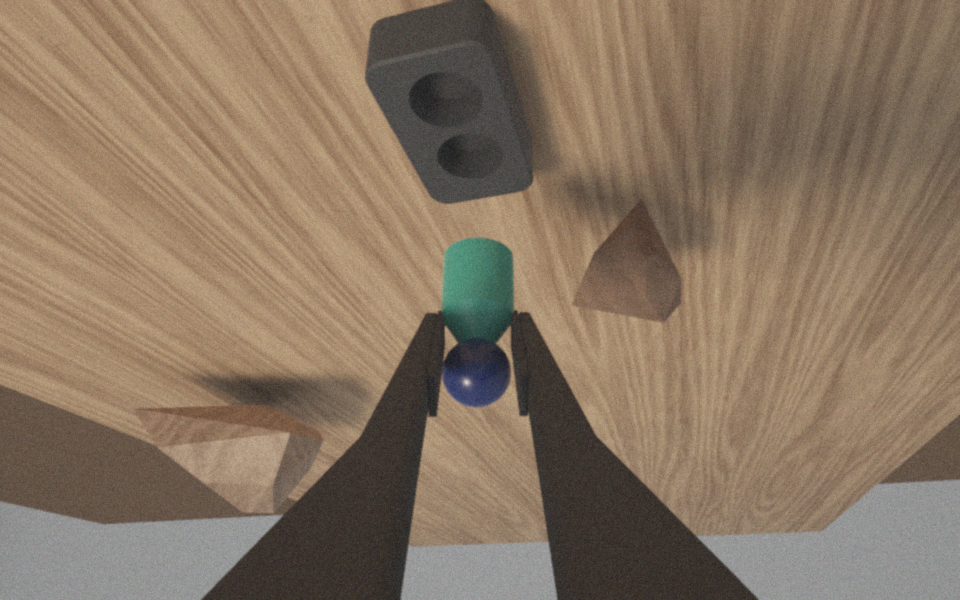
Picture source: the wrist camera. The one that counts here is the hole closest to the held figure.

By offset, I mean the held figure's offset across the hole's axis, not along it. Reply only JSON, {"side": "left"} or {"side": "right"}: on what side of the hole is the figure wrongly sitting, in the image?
{"side": "right"}
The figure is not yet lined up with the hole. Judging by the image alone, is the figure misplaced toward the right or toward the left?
Toward the right
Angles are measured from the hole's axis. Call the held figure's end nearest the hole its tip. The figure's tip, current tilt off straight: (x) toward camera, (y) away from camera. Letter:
y
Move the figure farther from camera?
No
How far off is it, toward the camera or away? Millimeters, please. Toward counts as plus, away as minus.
-5 mm
